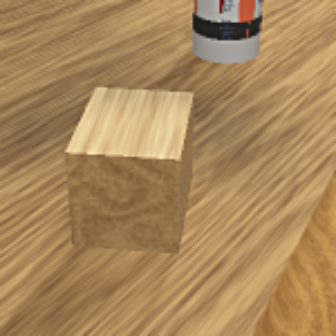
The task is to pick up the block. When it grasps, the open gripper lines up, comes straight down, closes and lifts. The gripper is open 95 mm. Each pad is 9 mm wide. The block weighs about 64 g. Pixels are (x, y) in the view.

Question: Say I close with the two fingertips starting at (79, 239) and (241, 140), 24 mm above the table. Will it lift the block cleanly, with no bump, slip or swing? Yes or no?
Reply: No
